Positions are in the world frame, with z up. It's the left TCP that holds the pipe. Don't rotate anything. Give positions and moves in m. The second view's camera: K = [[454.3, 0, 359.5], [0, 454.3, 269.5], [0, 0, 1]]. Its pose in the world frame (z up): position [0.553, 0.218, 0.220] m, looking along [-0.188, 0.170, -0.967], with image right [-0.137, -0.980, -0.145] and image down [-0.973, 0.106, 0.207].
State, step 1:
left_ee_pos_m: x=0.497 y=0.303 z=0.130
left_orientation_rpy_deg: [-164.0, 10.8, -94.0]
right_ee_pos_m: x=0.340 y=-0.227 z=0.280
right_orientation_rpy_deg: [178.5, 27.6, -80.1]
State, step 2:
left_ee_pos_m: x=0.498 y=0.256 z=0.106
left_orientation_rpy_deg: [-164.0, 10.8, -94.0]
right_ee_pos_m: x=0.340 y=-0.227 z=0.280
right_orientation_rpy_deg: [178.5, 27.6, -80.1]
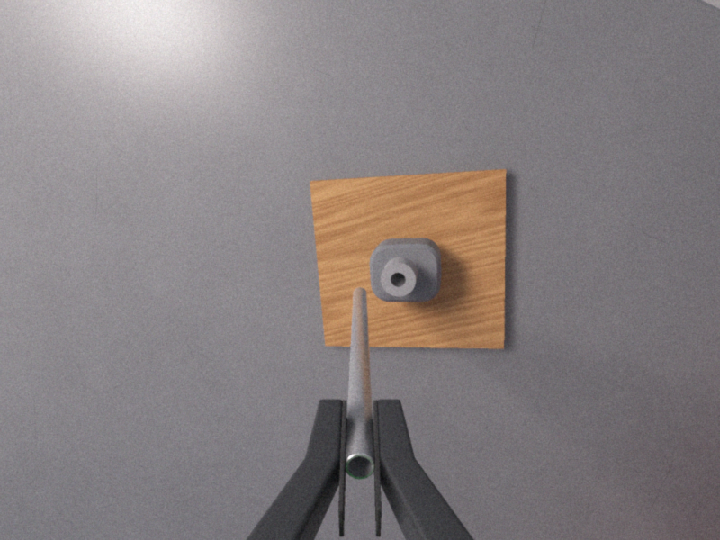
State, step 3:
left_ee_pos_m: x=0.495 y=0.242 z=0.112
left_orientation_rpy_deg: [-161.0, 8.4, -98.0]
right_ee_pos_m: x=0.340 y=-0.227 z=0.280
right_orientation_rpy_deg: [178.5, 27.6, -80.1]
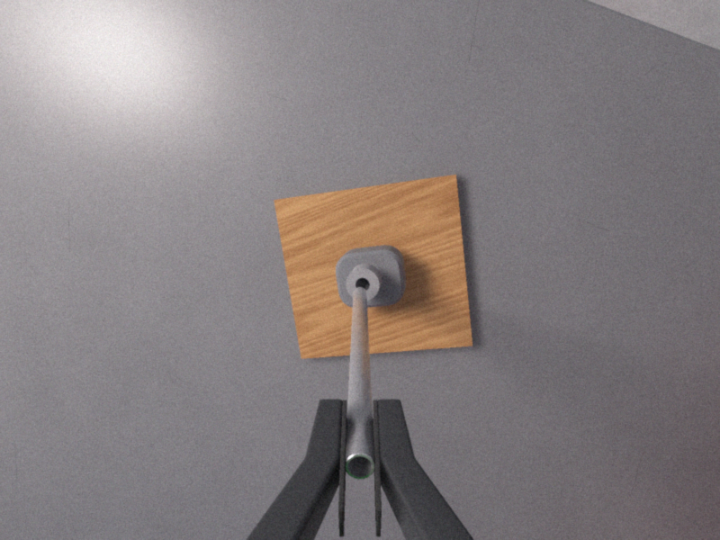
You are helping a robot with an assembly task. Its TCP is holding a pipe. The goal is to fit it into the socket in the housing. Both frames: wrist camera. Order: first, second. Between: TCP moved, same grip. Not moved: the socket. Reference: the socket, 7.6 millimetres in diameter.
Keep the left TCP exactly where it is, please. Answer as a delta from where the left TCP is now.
x=0.000 y=0.000 z=0.000
